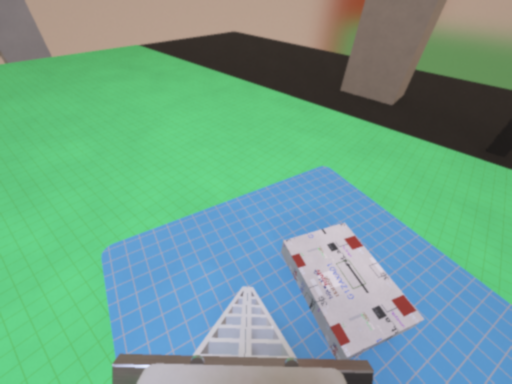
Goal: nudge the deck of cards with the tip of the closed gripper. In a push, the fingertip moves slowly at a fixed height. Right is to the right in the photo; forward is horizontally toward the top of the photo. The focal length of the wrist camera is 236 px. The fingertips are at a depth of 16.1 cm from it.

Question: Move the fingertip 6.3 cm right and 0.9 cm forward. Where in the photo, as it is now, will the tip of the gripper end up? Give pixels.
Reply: [334, 279]

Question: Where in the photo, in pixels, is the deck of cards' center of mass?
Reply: [342, 280]

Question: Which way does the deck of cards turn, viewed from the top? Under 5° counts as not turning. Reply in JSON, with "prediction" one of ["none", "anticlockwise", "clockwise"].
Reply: {"prediction": "none"}
